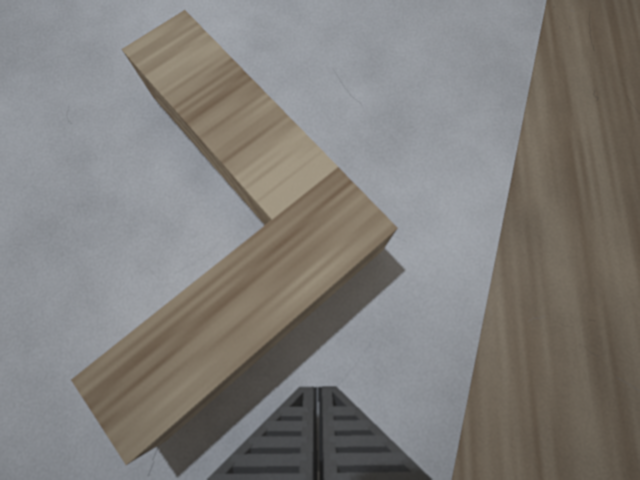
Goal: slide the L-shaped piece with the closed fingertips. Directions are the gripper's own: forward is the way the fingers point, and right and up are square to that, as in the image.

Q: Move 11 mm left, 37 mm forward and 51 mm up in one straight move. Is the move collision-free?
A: No

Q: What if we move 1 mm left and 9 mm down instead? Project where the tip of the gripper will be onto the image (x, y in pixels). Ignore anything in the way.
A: [315, 420]

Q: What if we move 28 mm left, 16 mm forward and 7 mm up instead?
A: [219, 335]

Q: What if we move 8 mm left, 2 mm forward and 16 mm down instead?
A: [290, 430]
